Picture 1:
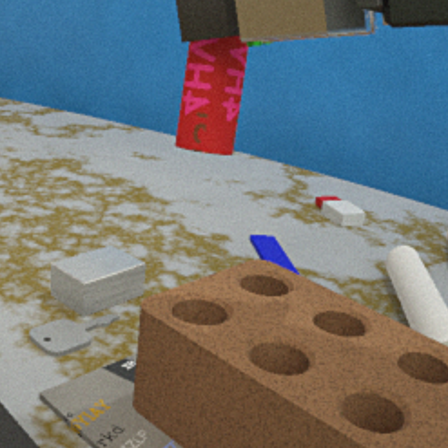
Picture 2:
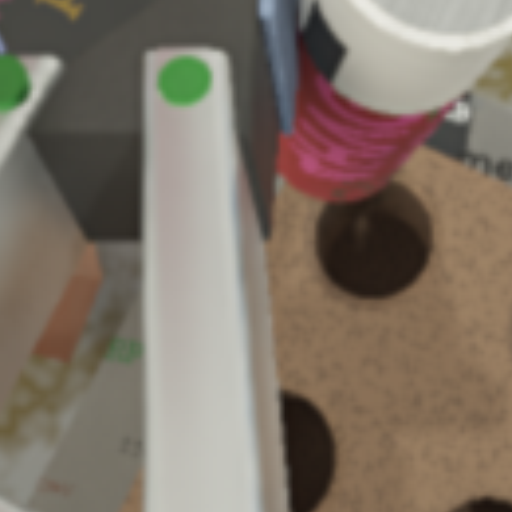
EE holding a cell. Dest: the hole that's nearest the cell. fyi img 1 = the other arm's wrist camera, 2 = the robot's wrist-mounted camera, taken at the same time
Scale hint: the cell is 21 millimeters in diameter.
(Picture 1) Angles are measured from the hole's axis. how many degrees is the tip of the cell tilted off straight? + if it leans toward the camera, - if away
+11°

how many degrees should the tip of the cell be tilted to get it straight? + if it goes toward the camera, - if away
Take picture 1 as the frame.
-11°

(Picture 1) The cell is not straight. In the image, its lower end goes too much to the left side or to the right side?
left

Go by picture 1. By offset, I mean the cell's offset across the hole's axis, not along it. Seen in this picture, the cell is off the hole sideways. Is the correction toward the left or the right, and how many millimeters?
Toward the right, 5.5 mm
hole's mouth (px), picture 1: (200, 308)
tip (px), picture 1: (203, 150)
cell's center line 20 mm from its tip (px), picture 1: (211, 96)
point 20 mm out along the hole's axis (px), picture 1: (206, 263)
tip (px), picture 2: (336, 126)
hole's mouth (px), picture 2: (373, 235)
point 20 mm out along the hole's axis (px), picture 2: (370, 216)
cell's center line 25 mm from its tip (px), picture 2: (365, 75)
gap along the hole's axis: 65.0 mm
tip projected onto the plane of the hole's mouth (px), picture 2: (355, 209)
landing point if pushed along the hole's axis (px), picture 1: (186, 309)

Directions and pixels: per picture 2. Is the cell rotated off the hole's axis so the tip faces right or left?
left
